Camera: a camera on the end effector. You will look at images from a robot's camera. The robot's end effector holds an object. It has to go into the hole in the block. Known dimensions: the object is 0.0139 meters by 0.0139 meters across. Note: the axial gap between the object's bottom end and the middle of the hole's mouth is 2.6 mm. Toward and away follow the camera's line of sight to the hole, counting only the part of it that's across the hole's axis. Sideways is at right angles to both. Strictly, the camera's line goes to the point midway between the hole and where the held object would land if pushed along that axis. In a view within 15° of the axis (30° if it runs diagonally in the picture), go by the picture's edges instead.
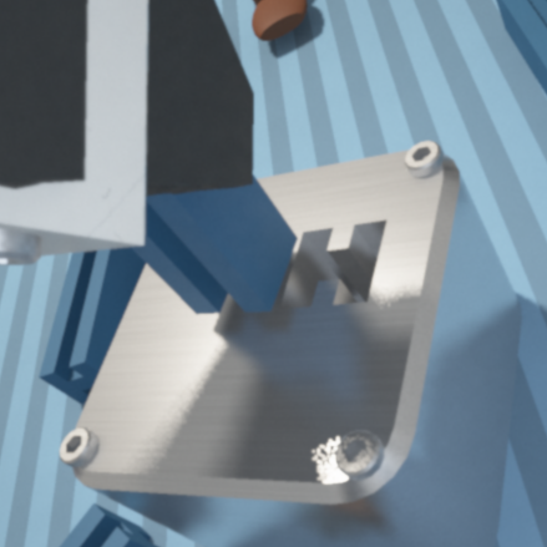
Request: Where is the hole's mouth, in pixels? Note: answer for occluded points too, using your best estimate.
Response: (333, 264)
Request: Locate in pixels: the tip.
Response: (247, 276)
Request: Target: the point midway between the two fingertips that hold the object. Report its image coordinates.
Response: (177, 154)
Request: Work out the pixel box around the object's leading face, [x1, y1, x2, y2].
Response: [196, 238, 297, 314]
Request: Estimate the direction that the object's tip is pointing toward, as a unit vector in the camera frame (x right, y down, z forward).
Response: [0.39, 0.55, 0.74]
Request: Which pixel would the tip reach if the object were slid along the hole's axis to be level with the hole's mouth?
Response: (256, 285)
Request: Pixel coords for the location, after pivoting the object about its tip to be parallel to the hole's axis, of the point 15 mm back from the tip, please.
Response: (189, 213)
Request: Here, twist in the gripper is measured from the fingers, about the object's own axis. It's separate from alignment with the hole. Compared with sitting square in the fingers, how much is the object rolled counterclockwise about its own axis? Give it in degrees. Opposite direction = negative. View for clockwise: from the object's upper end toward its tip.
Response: 4
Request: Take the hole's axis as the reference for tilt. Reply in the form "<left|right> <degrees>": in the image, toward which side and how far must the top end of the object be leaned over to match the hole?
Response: left 2
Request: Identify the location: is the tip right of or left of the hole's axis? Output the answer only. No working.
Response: left
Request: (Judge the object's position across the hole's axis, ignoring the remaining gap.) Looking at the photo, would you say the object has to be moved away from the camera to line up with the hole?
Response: No
